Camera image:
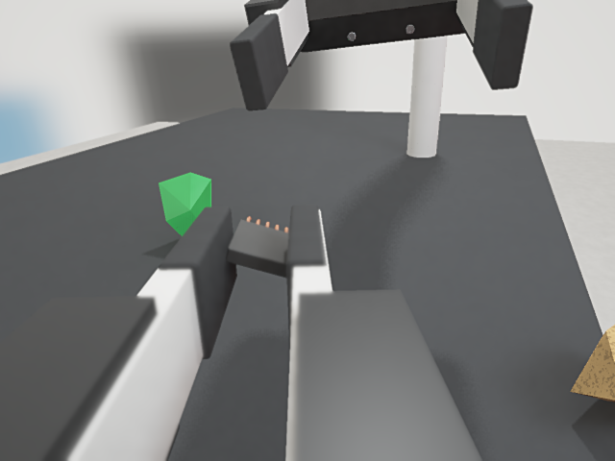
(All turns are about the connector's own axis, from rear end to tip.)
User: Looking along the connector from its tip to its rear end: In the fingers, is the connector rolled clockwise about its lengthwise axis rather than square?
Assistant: No
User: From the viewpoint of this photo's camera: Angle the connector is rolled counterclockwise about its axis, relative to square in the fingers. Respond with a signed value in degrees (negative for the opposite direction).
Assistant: -18.7
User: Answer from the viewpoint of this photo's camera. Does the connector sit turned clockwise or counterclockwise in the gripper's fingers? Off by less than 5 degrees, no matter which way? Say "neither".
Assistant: Clockwise
